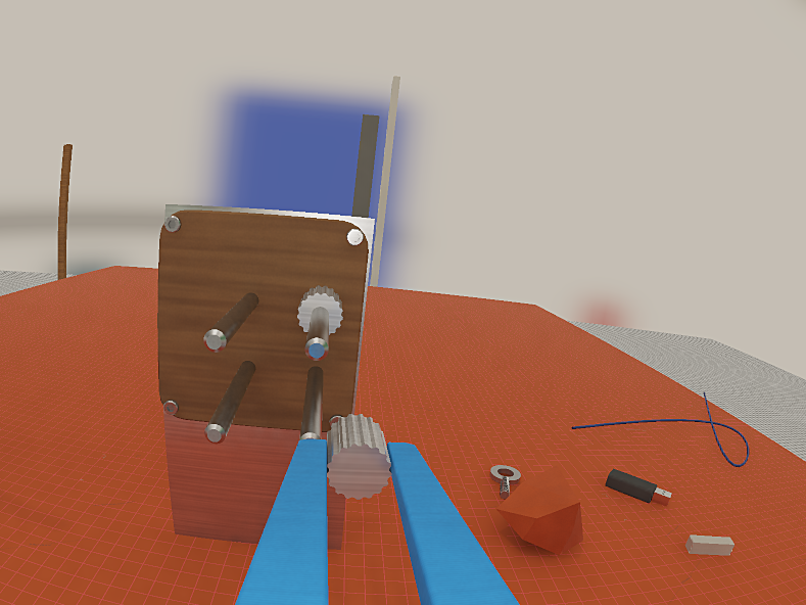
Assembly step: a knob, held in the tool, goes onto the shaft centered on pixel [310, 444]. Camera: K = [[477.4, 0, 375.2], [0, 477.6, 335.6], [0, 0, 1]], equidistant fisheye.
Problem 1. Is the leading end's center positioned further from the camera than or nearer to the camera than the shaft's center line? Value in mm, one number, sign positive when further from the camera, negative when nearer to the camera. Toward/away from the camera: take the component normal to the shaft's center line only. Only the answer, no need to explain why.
-1.2

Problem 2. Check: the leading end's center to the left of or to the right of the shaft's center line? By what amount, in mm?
right, 11.7 mm
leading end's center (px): (355, 439)
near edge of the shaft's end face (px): (309, 437)
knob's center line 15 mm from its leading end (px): (358, 468)
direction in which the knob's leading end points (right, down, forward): [-0.09, -0.24, 0.97]

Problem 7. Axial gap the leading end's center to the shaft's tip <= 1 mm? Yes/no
yes
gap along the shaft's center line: 0.2 mm
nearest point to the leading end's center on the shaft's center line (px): (310, 444)
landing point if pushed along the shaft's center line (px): (355, 439)
